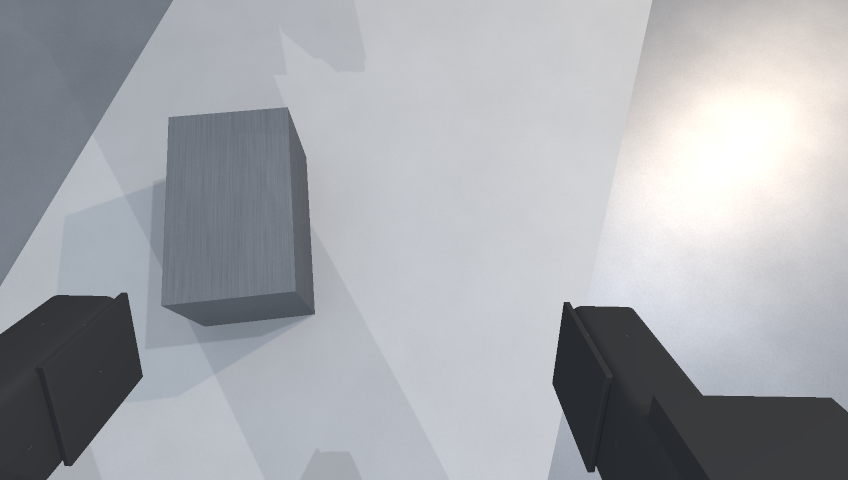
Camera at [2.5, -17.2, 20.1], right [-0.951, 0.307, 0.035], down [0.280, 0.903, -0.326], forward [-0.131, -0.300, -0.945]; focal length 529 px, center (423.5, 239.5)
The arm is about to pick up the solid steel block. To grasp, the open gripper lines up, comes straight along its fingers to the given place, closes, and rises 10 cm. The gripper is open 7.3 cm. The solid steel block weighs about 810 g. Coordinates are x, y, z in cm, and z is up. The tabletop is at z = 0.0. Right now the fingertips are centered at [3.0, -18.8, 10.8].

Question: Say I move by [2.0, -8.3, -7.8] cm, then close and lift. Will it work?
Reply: Yes.

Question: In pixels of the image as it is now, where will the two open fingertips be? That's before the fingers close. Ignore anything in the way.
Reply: [149, 161] and [356, 166]

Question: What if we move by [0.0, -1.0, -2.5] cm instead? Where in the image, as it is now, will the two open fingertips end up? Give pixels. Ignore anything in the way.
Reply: [182, 308] and [510, 315]

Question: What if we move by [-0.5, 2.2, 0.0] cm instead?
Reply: [187, 454] and [636, 460]

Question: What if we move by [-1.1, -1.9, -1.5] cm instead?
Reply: [213, 246] and [553, 255]
